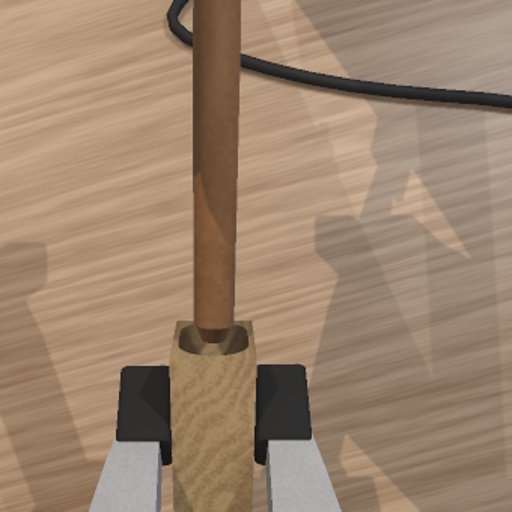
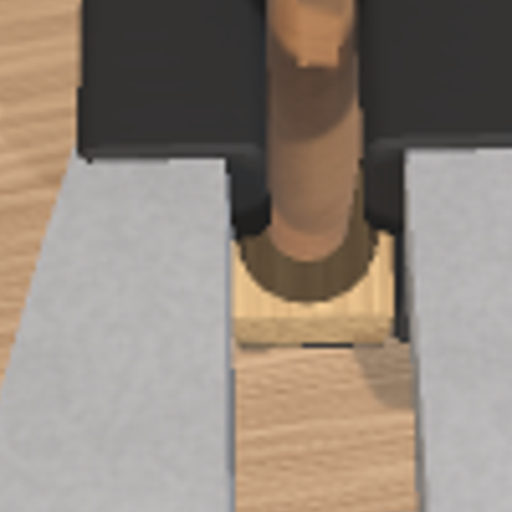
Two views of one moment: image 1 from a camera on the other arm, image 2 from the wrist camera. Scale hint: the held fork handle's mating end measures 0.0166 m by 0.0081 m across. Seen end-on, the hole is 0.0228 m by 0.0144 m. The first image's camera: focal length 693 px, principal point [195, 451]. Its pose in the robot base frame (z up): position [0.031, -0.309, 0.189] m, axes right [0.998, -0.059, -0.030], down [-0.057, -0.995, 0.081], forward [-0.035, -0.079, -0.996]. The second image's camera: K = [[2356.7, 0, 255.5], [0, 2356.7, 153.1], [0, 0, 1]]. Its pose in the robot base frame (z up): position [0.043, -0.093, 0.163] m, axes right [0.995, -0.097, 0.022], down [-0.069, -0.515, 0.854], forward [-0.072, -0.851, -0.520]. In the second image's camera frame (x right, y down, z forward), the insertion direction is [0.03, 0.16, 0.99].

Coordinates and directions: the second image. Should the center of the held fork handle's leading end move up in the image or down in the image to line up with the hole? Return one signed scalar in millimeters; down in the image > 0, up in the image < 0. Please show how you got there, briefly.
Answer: Leading end at [305, 183], hole at [305, 190]
Gap along the axis ≈ 0.2 mm
Pushed straight in, it lands at [305, 183]
Its miss has a component of 7.4 px up in the image
Scale that way ≈ 9.86 px/mm
Offset = 7.4 / 9.86 = 0.8 mm
Answer: 0.8
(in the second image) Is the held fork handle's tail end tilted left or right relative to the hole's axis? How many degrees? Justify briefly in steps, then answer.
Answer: Leading end at [305, 183]
50 mm back along its center line: [308, 94]
If it were straight, that would be at [303, 92]
The difference has a component of 5.0 px right
At about 12.6 px/mm, that's 5.0 / 12.6 = 0.4 mm
Its tail end leans asin(0.4 / 50) = 0° that way
Answer: 0°
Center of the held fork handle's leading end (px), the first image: [213, 335]
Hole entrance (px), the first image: [213, 337]
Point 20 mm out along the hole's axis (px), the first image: [213, 238]
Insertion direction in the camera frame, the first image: [0.01, 0.89, 0.45]
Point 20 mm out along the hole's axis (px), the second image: [304, 160]
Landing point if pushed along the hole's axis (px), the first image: [213, 336]
